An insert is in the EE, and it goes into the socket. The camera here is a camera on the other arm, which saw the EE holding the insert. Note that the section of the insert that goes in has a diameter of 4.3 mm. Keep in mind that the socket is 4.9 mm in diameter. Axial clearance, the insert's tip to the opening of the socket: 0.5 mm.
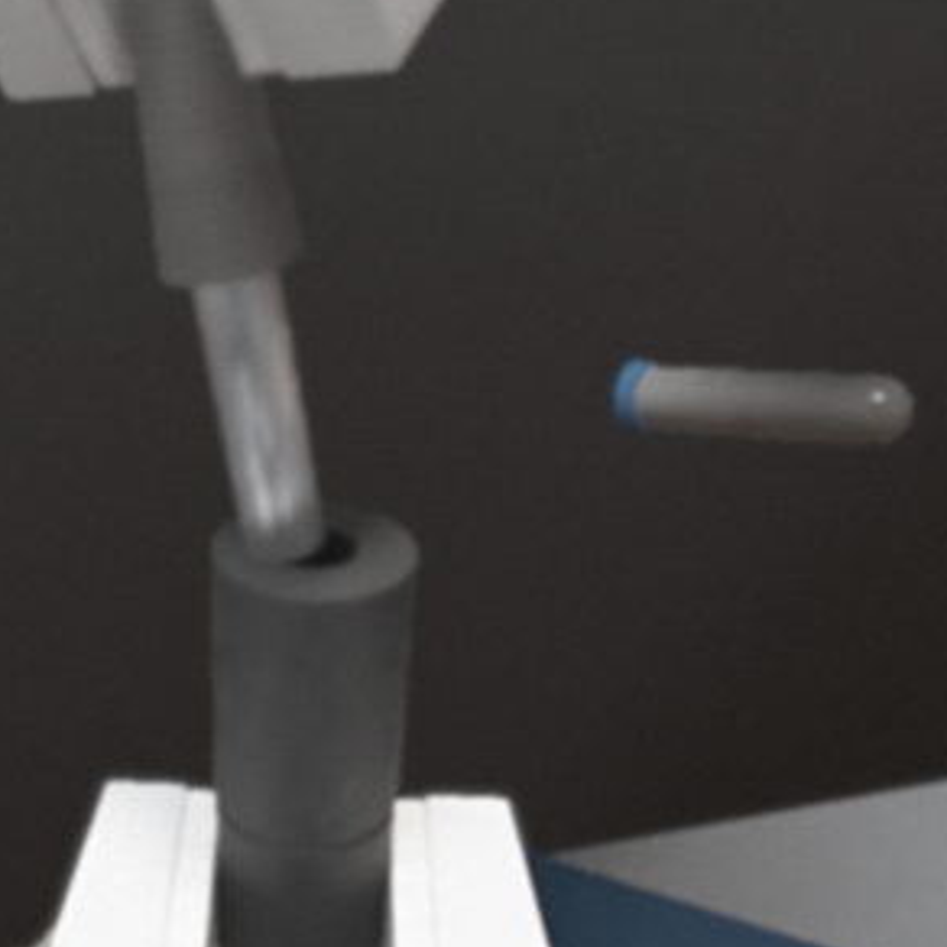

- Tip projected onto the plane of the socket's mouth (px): [285, 550]
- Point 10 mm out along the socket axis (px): [320, 372]
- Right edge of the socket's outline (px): [359, 549]
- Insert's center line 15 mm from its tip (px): [233, 269]
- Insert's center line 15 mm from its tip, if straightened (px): [291, 265]
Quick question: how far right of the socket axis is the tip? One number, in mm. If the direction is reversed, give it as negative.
-1.5
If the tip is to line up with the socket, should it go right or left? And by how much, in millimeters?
1.5 mm right
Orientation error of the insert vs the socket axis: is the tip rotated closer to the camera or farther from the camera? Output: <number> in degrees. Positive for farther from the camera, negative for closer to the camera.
-0.4
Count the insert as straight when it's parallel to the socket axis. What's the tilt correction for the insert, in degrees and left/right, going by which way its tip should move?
10.8° left
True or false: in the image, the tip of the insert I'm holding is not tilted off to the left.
True
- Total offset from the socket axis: 1.6 mm
